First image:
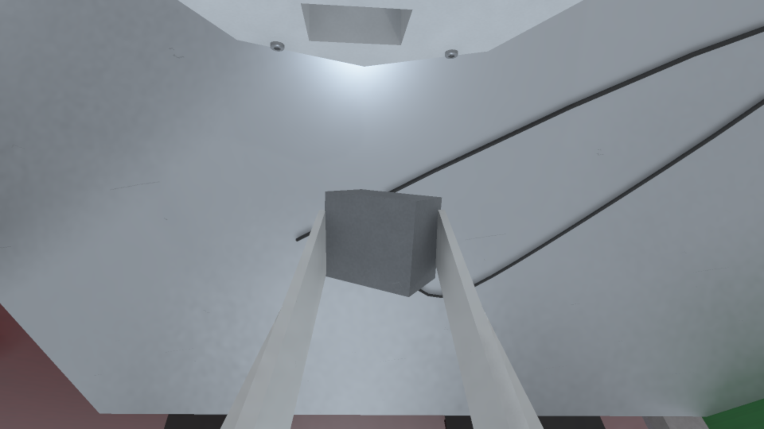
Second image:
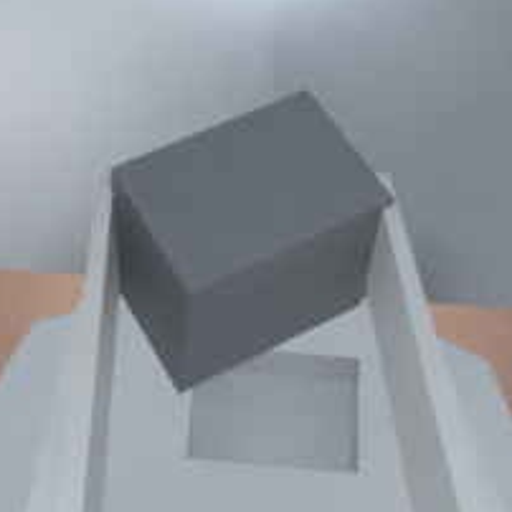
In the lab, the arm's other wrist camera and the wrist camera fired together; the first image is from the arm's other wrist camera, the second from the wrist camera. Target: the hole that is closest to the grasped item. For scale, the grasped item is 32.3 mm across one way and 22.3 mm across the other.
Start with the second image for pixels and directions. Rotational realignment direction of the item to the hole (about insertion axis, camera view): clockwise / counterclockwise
clockwise
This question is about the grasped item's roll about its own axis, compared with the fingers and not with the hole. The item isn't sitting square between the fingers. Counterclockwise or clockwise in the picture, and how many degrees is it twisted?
Counterclockwise, 29°
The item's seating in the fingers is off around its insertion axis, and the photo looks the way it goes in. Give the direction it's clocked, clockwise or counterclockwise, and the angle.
counterclockwise, 29°
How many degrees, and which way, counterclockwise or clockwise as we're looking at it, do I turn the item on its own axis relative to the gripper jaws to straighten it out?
29 degrees clockwise
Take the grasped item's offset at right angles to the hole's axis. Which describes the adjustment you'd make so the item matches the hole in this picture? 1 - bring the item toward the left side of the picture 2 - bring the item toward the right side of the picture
2
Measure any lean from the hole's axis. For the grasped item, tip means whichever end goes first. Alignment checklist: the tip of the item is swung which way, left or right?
left
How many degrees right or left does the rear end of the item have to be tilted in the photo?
2° left.
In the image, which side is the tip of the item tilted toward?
Left
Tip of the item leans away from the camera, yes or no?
No
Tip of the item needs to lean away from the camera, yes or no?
Yes
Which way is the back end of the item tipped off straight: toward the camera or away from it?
The back end is tipped away from the camera.
